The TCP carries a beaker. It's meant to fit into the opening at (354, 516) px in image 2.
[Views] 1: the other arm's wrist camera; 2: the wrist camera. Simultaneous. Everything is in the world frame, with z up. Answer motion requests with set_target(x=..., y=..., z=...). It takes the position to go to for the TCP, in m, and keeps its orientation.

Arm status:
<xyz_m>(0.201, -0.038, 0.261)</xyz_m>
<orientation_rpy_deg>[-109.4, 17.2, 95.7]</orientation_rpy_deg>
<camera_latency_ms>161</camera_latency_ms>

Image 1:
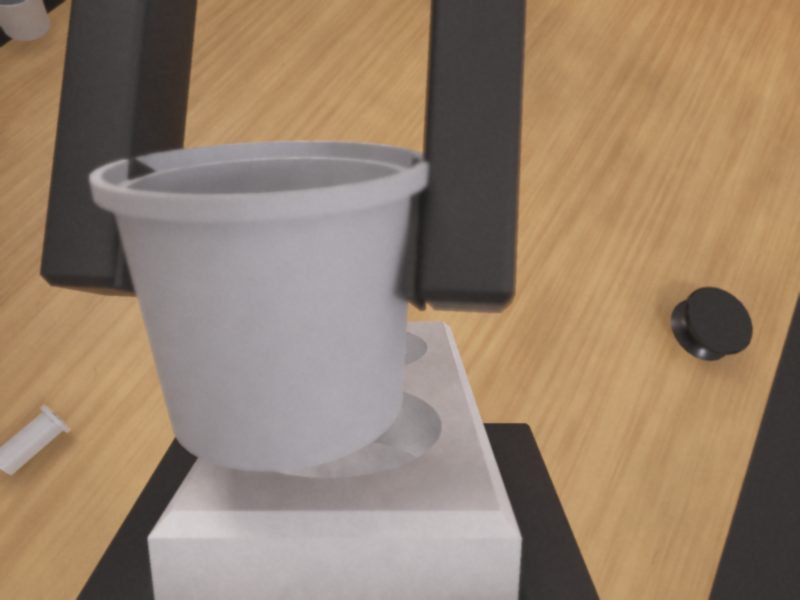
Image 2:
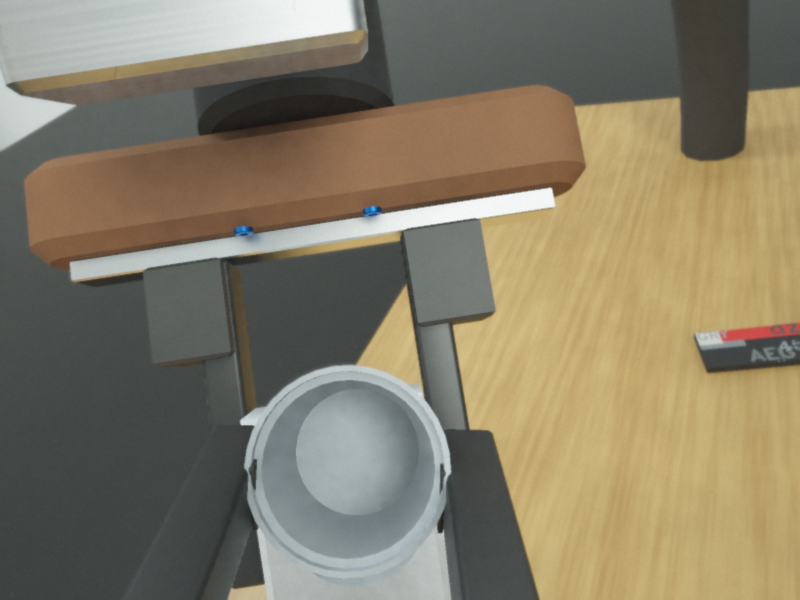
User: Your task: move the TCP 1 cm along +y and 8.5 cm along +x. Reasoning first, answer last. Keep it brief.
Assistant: Now at (0.201, -0.038, 0.261)
Move by (0.085, 0.010, 0.000)
x: 0.201 + 0.085 = 0.286
y: -0.038 + 0.010 = -0.028
z: 0.261 + 0.000 = 0.261
Answer: set_target(x=0.286, y=-0.028, z=0.261)
